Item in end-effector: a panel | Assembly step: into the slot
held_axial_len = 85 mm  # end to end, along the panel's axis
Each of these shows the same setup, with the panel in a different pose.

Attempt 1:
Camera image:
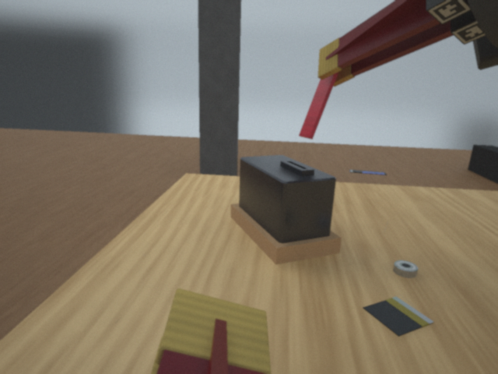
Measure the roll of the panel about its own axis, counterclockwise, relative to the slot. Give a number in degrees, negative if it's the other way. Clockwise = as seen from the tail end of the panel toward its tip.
-13.9
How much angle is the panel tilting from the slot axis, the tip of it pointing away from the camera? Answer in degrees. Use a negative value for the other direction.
-10.5
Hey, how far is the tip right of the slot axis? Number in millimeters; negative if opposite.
+5
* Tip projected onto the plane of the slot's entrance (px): (303, 163)

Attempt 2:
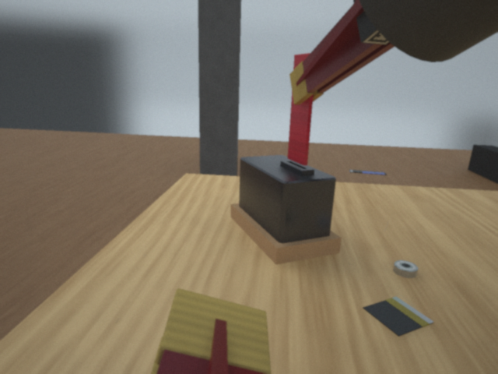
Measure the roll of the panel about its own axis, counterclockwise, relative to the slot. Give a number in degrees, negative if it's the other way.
0.0
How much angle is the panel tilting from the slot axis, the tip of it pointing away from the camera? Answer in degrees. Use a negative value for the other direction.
0.0
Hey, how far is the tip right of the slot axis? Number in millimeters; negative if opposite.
0
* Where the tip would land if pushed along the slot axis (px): (296, 164)

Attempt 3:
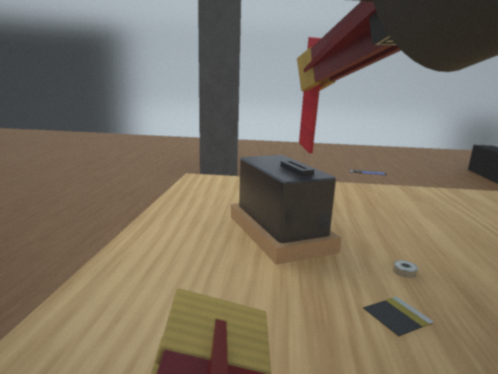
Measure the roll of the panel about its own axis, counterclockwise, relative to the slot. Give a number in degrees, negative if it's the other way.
-12.2
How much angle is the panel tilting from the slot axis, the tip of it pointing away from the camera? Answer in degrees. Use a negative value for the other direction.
+8.1
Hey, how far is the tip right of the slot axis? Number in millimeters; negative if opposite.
+6
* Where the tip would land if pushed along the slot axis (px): (304, 164)

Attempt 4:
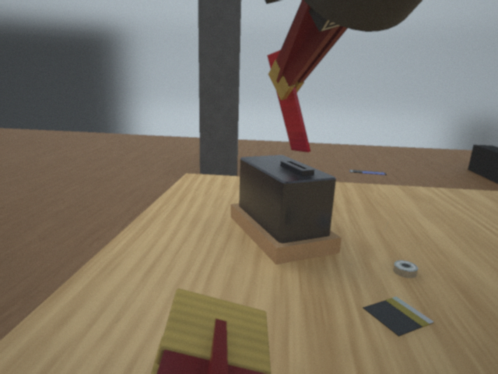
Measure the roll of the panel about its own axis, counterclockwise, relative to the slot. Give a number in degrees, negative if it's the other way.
+1.6
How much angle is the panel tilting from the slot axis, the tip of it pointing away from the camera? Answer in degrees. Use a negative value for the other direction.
+3.6
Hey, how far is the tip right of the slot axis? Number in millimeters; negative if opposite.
+3
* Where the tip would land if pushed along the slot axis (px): (300, 160)

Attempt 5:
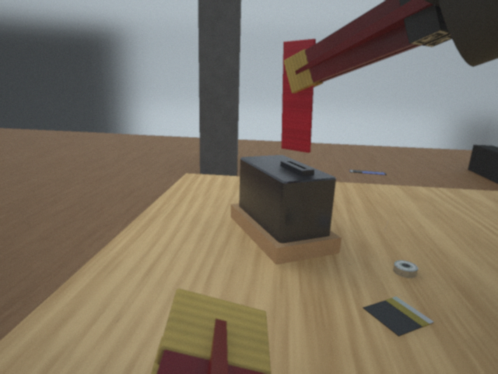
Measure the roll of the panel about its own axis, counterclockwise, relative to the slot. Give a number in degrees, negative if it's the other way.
+24.0
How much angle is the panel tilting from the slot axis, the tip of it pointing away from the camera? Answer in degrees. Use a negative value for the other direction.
+1.3
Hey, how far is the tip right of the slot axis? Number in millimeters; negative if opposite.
-2
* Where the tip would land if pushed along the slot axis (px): (294, 164)

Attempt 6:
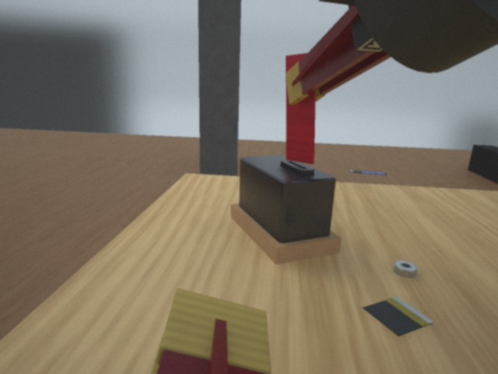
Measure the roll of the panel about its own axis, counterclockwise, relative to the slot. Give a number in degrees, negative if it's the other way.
+19.9
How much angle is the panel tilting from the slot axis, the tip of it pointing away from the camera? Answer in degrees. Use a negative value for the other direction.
-0.2
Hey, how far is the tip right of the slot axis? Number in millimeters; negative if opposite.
+2
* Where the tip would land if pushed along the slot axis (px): (299, 165)

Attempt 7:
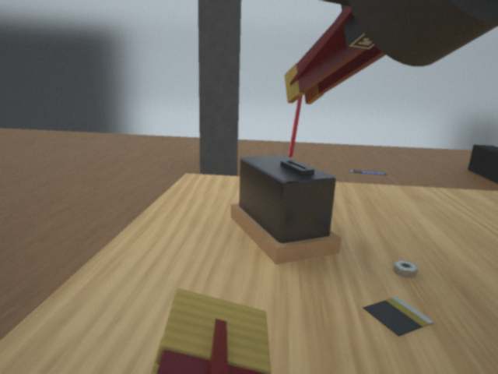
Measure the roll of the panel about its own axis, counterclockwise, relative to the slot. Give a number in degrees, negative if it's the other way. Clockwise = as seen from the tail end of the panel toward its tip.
-28.3
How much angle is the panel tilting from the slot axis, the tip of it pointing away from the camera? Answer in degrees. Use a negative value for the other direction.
-13.7
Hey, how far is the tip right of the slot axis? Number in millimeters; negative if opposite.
-6
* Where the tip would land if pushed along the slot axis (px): (289, 161)

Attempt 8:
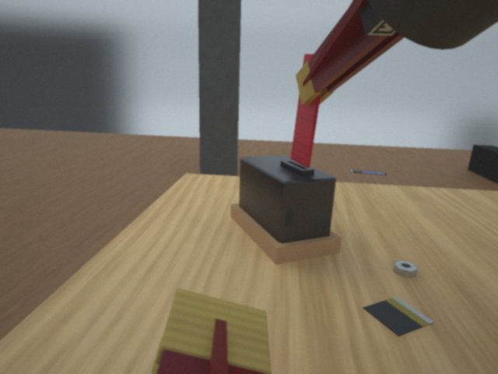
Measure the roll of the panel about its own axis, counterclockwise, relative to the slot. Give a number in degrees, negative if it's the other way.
-1.9
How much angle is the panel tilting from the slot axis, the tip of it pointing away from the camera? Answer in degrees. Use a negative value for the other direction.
+0.9
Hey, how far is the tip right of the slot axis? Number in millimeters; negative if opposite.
+2
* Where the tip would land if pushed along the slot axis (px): (299, 166)
